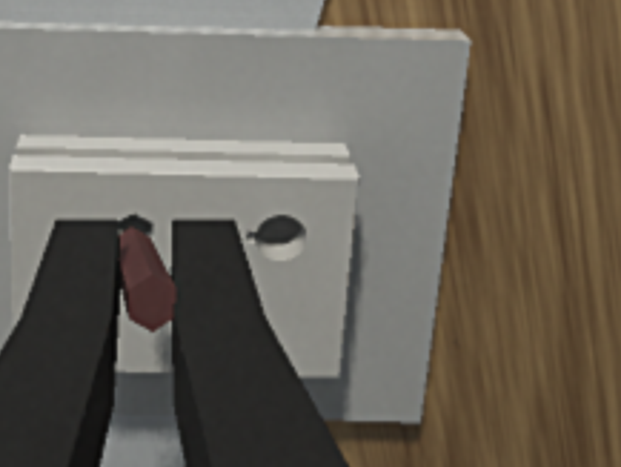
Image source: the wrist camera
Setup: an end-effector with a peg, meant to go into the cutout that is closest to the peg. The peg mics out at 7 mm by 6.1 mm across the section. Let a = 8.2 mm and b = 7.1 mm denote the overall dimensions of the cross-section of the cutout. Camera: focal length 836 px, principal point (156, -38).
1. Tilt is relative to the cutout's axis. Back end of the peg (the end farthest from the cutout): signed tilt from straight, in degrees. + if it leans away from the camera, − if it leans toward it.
-22°
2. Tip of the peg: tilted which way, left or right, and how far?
5° to the left
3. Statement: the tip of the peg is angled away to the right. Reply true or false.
false
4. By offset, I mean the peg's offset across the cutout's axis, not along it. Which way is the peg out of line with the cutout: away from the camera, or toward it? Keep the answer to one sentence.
It is out of line toward the camera.
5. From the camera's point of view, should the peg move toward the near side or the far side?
Toward the far side.
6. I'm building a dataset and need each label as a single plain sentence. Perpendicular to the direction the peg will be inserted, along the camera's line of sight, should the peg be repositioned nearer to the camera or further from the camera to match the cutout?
It should be repositioned further from the camera.
